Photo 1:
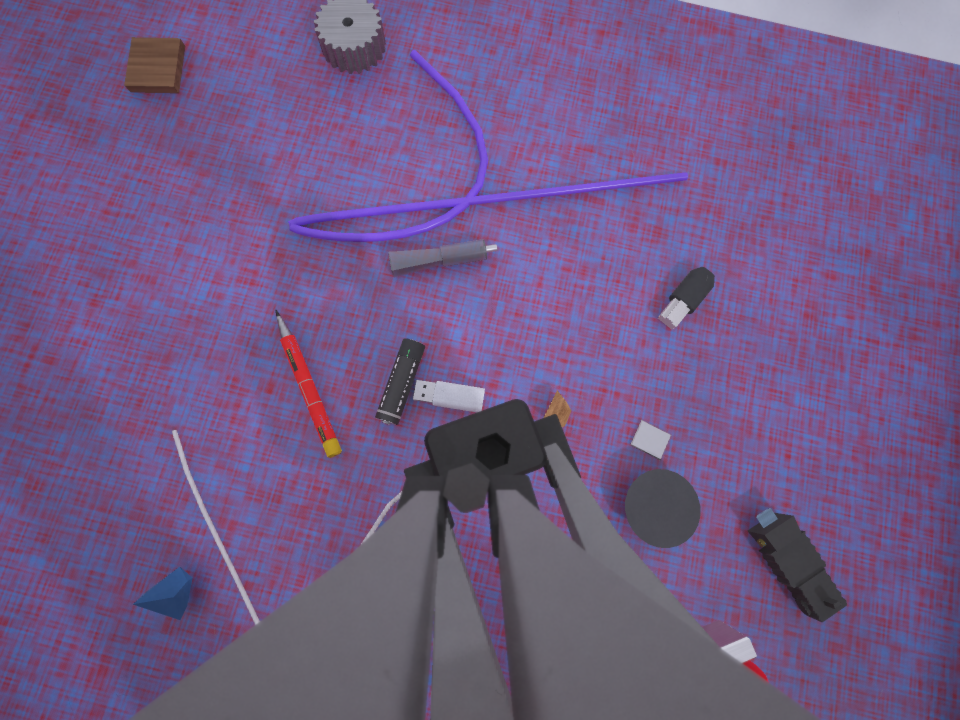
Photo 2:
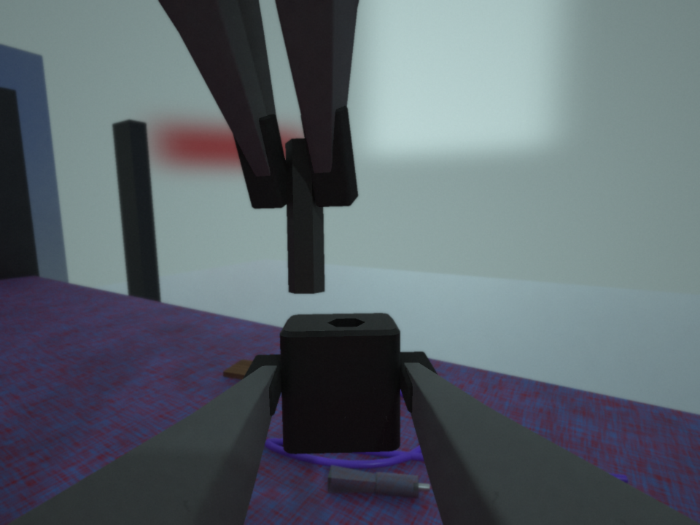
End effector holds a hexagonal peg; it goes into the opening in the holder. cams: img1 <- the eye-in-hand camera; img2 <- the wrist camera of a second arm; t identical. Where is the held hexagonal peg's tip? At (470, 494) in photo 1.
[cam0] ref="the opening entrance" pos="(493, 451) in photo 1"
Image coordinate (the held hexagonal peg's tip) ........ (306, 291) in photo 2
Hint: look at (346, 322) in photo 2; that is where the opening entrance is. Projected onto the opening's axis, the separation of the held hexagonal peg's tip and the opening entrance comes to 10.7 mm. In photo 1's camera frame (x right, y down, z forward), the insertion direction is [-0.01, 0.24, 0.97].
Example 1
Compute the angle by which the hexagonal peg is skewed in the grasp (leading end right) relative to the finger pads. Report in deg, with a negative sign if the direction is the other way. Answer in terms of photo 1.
1

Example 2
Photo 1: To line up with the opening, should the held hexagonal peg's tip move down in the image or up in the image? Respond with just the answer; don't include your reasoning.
up

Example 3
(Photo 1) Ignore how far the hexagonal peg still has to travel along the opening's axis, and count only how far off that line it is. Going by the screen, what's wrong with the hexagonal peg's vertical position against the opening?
It's low

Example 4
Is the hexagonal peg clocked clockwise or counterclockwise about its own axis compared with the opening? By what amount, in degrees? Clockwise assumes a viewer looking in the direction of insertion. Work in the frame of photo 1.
clockwise, 2 deg

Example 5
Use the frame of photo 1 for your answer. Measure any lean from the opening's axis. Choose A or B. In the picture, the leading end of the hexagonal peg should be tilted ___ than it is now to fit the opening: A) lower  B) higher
B

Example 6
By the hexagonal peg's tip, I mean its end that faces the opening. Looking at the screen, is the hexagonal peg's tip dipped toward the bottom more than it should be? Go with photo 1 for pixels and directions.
Yes

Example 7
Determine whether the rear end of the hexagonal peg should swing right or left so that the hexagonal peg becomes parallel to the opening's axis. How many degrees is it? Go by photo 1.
right, 1 deg

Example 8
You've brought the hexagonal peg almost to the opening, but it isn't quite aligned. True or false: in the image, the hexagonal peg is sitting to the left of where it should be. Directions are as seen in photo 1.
True

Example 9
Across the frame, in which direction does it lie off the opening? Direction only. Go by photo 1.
left
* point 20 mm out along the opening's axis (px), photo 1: (496, 446)
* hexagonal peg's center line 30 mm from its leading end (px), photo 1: (467, 489)
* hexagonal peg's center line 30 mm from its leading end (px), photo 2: (304, 175)
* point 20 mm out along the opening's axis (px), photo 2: (345, 253)
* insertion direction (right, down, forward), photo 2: [0.01, 1.00, 0.09]
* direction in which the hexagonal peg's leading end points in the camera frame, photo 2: [0.02, 1.00, 0.03]
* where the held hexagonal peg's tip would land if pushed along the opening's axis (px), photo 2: (307, 332)
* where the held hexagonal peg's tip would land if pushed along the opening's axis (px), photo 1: (470, 494)

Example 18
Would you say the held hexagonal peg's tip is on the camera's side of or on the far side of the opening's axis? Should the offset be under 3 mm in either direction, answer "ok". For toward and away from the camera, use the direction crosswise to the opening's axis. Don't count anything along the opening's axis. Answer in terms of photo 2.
camera's side

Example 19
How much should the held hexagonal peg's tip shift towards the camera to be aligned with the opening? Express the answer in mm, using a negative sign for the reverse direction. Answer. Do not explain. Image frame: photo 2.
-8.8

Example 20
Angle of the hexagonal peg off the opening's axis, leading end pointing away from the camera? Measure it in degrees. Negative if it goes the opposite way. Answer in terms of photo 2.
-3

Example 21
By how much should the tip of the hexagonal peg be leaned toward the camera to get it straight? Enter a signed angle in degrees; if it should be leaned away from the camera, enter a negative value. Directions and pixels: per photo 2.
-3°
